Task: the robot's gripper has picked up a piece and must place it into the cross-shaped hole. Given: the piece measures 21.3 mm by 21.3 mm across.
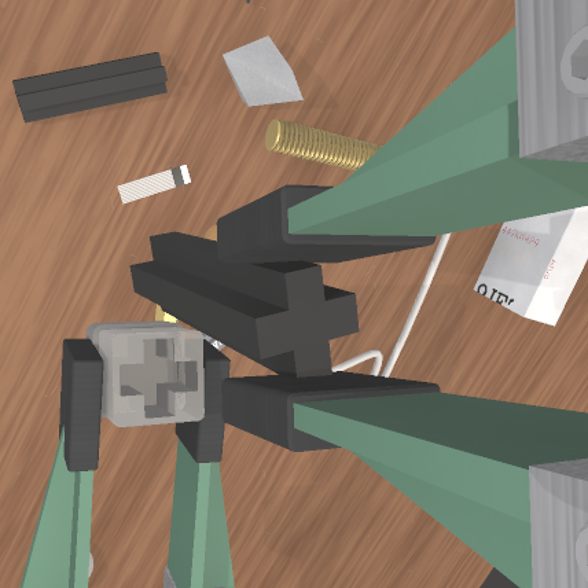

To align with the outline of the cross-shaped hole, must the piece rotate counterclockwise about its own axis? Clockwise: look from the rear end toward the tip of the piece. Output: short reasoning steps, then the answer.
Across its tip, its midline runs from [162, 233] to [174, 307]
Matched to the cross-shaped hole, that would run from [169, 233] to [167, 308]
So it's rolled about 11° counterclockwise
=> no

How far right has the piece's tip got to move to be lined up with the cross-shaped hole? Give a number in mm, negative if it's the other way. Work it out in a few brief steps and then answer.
Tip at [168, 271], cross-shaped hole at [159, 378]
Gap along the axis ≈ 2.6 mm
Pushed straight in, it lands at [166, 271]
Its miss has a component of 7.1 px right
Scale that way ≈ 3.43 px/mm
Offset = 7.1 / 3.43 = 2.1 mm
=> -2.1

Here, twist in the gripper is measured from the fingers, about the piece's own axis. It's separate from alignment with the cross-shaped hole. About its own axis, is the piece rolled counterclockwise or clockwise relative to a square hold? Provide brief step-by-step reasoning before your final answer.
Across its tip, its midline runs from [162, 233] to [174, 307]
Square in the fingers, that would run from [169, 233] to [166, 308]
So it's rolled about 12° counterclockwise
=> counterclockwise

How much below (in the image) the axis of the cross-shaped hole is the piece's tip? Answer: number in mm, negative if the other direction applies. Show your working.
Tip at [168, 271], cross-shaped hole at [159, 378]
Gap along the axis ≈ 2.6 mm
Pushed straight in, it lands at [166, 271]
Its miss has a component of 106.5 px up in the image
Scale that way ≈ 3.49 px/mm
Offset = 106.5 / 3.49 = 30.5 mm
=> -30.5

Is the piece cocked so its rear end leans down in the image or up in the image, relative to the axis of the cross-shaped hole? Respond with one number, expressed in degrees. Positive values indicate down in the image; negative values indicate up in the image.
9

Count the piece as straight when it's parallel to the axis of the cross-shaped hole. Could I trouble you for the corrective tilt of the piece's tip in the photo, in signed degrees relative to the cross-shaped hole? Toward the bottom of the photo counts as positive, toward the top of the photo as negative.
+9°

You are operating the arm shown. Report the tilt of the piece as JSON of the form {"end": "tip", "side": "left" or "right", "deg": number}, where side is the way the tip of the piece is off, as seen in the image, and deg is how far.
{"end": "tip", "side": "left", "deg": 5}

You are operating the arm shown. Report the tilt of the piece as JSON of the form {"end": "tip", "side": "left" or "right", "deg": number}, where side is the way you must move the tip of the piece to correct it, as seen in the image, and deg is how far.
{"end": "tip", "side": "right", "deg": 5}
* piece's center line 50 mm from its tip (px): [243, 300]
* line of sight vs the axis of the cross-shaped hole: 15°
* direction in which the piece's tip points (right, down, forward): [-0.45, -0.18, 0.87]
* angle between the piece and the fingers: 13°
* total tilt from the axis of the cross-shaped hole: 10°
